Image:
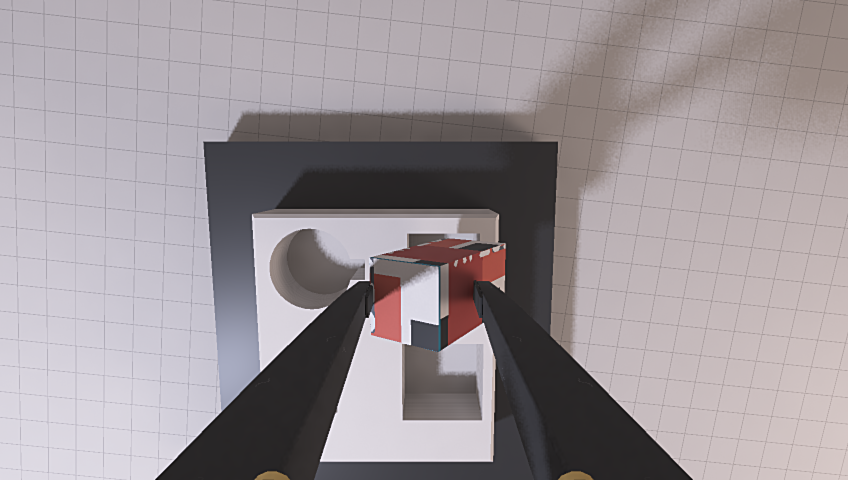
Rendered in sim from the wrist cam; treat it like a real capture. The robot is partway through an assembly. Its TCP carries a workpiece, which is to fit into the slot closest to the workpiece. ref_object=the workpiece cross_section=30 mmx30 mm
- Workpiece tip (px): (474, 272)
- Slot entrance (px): (443, 269)
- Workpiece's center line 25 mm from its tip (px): (447, 284)
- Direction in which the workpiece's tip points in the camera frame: [0.55, -0.13, 0.83]
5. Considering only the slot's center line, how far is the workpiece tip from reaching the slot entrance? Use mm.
Unclear from nearly end-on: probably 0 to 19 mm. A look from the side would settle it.
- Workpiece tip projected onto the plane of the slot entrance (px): (470, 266)
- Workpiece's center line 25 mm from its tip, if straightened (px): (481, 285)
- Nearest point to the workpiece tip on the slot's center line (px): (444, 276)
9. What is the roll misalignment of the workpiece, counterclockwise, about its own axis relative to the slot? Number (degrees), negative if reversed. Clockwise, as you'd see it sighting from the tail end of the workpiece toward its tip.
0.0
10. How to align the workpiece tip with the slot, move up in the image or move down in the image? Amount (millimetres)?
1.7 mm down
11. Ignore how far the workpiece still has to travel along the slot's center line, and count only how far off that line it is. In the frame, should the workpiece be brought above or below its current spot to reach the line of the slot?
Below
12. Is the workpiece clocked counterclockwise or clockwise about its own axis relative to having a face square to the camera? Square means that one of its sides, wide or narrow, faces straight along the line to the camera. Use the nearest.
Clockwise
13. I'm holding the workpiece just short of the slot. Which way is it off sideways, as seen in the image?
Right.
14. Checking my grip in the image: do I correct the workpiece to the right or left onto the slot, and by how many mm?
Left, 13.7 mm
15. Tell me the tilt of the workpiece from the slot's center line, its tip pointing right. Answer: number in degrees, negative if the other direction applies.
33.2
